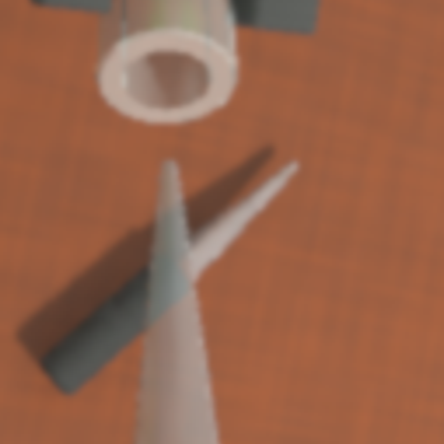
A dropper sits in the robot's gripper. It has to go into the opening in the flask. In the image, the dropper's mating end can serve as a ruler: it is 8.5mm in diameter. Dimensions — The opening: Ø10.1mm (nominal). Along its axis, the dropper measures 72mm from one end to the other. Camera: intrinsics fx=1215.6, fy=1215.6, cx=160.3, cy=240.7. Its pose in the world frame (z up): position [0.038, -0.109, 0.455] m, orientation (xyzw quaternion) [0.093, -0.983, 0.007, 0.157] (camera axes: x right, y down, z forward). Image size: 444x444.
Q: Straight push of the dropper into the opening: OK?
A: Yes. It's lined up and straight, so push it straight in.
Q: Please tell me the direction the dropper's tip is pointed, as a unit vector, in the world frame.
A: [0.00, -0.84, -0.54]
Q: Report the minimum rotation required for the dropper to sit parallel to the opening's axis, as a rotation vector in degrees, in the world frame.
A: [0, 0, 0]
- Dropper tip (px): (168, 164)
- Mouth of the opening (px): (166, 80)
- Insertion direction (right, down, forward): [-0.02, -0.83, 0.55]
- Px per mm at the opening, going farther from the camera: 5.9
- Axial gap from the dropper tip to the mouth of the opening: 0.0119 m
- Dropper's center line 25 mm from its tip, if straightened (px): (173, 372)
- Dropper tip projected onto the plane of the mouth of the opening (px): (166, 80)
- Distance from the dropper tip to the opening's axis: 0.0000 m
